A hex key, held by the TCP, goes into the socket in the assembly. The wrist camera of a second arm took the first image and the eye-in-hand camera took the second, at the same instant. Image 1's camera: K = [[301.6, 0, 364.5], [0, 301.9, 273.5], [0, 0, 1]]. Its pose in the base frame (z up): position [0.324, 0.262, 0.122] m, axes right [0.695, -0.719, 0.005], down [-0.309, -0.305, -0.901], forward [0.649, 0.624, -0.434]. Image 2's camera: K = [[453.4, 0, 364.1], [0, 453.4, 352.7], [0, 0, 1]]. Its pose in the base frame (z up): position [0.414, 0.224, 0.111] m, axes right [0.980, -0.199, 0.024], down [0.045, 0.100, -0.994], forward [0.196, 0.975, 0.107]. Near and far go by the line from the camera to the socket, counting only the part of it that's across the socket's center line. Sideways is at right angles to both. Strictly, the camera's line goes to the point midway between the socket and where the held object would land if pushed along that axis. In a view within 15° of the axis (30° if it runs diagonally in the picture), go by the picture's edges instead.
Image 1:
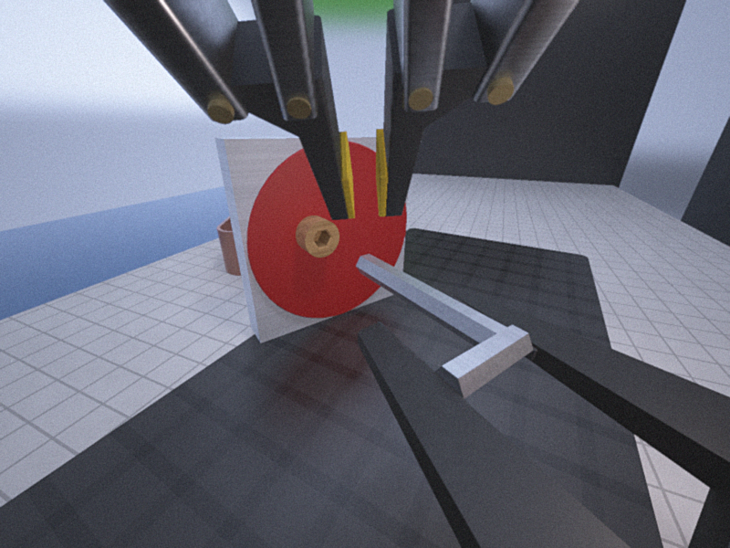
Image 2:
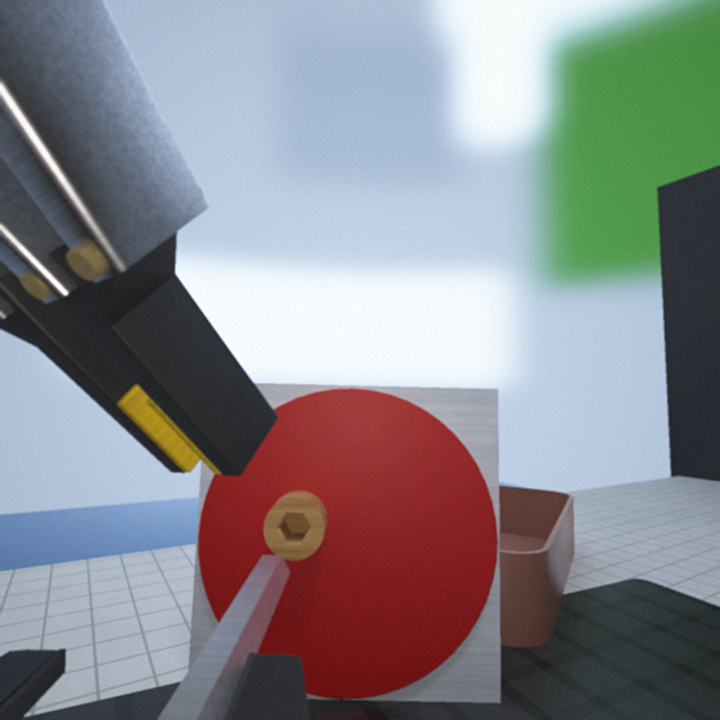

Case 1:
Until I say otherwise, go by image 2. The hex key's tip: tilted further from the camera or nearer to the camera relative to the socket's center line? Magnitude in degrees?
0°

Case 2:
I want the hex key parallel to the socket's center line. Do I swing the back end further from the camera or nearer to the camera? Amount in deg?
0°
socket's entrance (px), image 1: (322, 239)
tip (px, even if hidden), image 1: (364, 263)
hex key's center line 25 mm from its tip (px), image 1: (399, 283)
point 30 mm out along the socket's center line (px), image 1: (351, 256)
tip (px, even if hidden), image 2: (271, 571)
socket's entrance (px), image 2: (294, 528)
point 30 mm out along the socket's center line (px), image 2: (279, 557)
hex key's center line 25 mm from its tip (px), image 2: (248, 615)
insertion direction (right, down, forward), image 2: [-0.01, 0.11, 0.99]
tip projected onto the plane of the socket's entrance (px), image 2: (294, 528)
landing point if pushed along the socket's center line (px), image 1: (322, 239)
